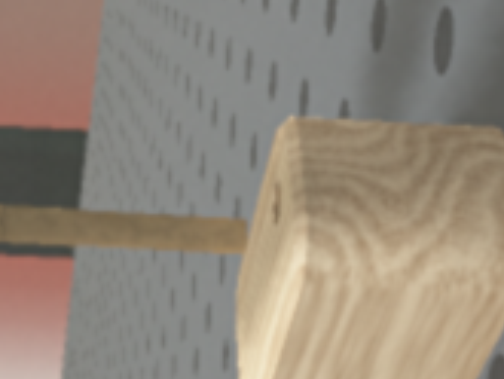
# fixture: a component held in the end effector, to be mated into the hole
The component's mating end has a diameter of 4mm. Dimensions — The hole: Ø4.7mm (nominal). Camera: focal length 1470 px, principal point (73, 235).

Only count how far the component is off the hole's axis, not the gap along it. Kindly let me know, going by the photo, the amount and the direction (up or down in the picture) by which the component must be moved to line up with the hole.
Up, 4 mm

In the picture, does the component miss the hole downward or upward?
It misses downward in the picture.
